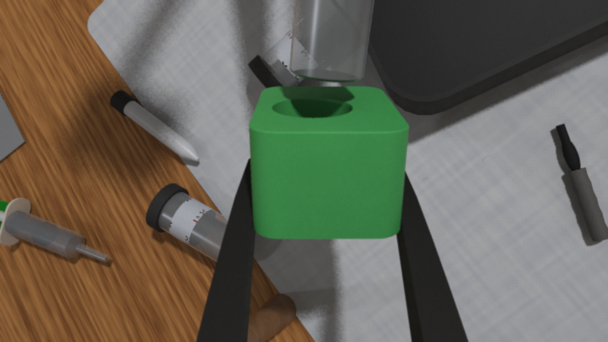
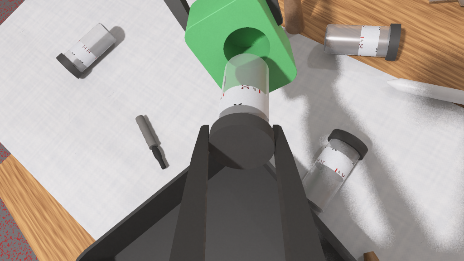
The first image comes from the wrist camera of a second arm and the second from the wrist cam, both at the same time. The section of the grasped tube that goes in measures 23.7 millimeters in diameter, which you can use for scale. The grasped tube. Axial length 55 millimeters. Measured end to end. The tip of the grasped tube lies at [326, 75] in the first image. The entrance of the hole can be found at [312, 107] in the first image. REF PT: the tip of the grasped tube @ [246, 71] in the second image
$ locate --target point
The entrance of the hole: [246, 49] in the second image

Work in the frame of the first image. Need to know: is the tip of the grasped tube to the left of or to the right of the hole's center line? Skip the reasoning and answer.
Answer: Right
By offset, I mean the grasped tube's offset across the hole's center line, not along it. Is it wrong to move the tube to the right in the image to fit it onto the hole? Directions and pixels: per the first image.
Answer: Yes
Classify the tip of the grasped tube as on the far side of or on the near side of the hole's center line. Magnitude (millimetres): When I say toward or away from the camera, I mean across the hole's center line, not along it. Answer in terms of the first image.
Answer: Far side, 7 mm
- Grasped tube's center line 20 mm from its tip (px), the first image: [333, 9]
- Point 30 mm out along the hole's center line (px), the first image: [313, 4]
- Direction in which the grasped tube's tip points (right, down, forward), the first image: [-0.09, 0.92, 0.37]
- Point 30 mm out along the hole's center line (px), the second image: [248, 81]
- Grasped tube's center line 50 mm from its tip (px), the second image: [241, 139]
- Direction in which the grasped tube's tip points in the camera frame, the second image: [0.07, -0.71, 0.70]
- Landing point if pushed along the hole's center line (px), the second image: [246, 62]
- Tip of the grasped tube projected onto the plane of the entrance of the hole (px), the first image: [325, 101]
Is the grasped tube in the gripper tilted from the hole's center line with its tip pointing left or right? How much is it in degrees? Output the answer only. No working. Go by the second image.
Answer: Right, 5°
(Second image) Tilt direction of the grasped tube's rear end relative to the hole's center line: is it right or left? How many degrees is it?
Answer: Left, 5°
